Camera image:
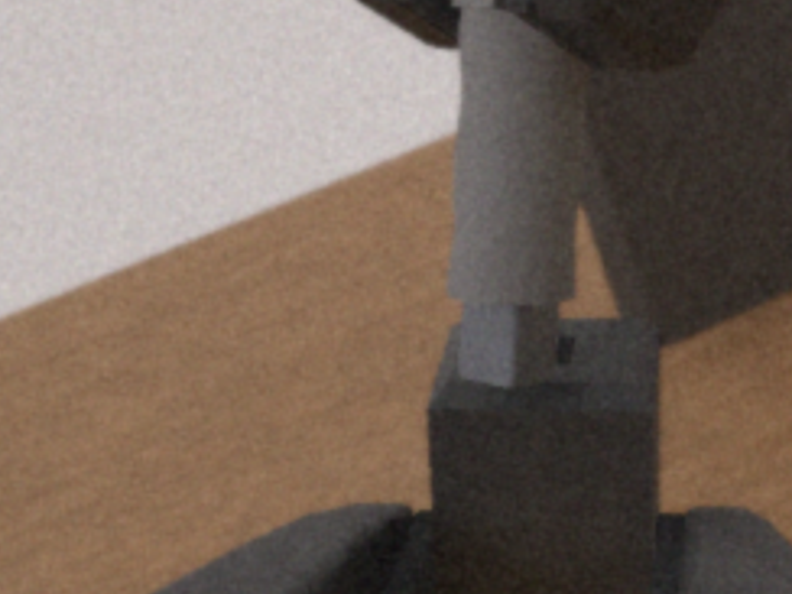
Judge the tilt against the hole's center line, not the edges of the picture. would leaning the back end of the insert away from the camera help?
no
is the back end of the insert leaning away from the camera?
yes
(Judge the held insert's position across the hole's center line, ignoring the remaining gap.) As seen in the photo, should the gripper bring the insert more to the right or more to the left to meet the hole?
It should bring it more to the right.
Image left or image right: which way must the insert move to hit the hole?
Image right
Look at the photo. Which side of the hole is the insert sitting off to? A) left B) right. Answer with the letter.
A
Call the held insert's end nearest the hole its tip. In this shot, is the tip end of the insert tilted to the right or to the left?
It's tilted to the left.
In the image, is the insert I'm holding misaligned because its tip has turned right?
No
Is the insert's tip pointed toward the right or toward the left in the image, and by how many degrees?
Toward the left, 5.2°
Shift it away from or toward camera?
Away
